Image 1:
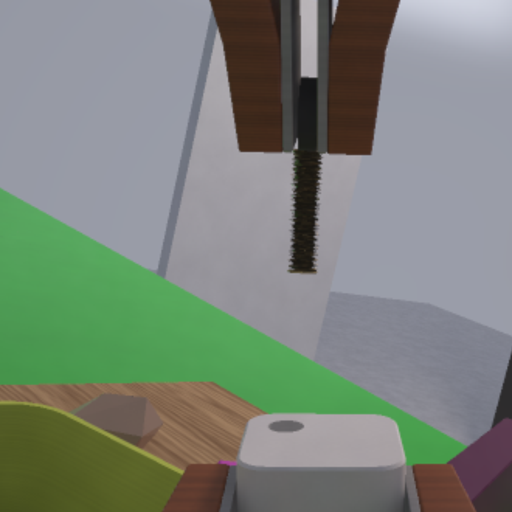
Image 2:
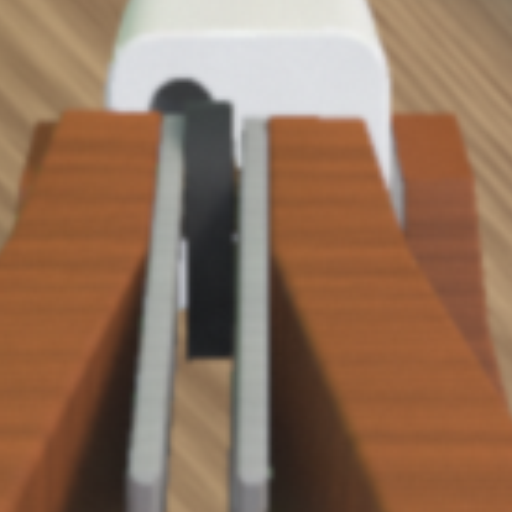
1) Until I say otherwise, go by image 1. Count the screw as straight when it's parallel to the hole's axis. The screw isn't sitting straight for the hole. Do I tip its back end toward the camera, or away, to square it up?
Toward
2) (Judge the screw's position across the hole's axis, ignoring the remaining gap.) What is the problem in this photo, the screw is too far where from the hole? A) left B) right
B
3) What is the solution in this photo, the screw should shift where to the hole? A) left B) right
A
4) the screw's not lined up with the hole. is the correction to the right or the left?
to the left
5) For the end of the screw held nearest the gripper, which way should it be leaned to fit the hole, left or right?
left
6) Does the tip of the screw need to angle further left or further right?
Further right
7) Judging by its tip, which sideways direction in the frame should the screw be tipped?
Right
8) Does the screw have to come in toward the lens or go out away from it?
in
